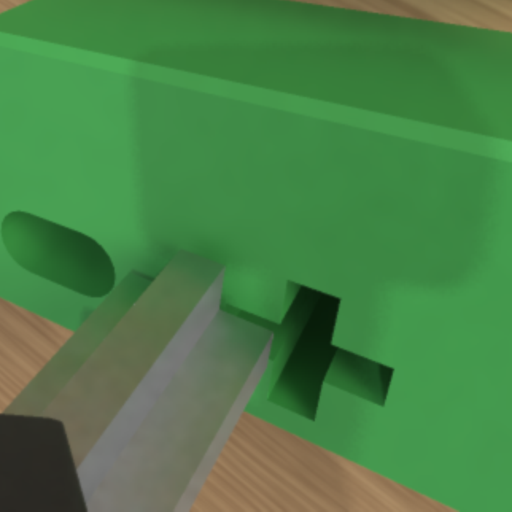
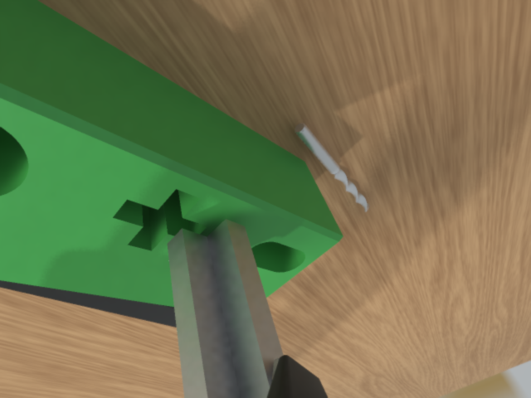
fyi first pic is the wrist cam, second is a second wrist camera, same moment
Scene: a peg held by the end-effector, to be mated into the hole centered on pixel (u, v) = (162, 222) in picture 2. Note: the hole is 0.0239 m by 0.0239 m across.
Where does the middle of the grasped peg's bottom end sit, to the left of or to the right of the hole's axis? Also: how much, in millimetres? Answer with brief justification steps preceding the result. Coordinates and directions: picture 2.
Tip at [208, 243], hole at [162, 222]
Gap along the axis ≈ 1.6 mm
Pushed straight in, it lands at [207, 239]
Its miss has a component of 41.6 px right
Scale that way ≈ 3.67 px/mm
Offset = 41.6 / 3.67 = 11.3 mm
Answer: 11.3 mm right
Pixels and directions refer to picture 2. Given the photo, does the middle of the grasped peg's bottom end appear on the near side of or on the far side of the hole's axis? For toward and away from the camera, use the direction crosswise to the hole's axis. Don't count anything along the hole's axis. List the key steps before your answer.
Picture 2: tip at [208, 243], hole at [162, 222]
Picture 1: tip at [198, 313], hole at [301, 352]
Let g be the gap along the axis, d the offset away from picture 2's camera, and s the offset to the right in picture 2
s ≈ 11.3 mm
In picture 2 it looks 7.7 mm out along the axis: 0.76 g + 0.65 d - 0.05 s = 7.7
In picture 1 it looks 2.4 mm out along the axis: 0.68 g - 0.47 d + 0.56 s = 2.4
Solving: g = 1.7 mm, d = 10.8 mm
Answer: far side
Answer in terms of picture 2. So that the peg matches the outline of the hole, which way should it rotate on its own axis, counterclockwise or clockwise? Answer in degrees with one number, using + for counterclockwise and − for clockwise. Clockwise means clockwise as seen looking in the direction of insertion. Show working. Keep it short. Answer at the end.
Across its tip, its midline runs from [177, 233] to [235, 252]
Matched to the hole, that would run from [177, 234] to [236, 252]
So it's rolled about 1° clockwise
Answer: +1
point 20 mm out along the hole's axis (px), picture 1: [253, 450]
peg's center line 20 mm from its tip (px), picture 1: [137, 398]
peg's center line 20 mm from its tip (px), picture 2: [221, 305]
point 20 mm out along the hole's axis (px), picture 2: [169, 287]
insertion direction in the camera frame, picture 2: [-0.26, -0.71, 0.65]
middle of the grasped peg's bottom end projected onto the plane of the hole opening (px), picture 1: [202, 307]
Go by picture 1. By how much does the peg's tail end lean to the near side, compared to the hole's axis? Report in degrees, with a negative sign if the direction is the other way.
0
